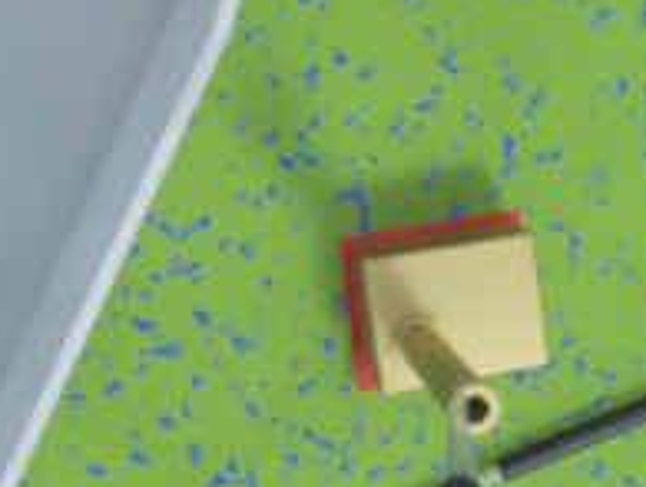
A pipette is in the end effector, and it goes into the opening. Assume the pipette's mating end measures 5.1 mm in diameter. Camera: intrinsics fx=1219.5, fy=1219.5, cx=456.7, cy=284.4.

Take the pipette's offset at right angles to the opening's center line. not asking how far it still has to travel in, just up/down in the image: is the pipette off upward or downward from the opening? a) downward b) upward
b
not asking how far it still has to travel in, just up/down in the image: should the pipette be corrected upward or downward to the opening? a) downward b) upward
a
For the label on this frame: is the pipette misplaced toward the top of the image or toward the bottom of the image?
Top
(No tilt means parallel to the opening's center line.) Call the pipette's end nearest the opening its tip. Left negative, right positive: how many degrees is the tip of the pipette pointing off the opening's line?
13°
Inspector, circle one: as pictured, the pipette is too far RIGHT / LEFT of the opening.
Left
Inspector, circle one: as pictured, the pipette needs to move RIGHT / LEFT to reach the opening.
Right
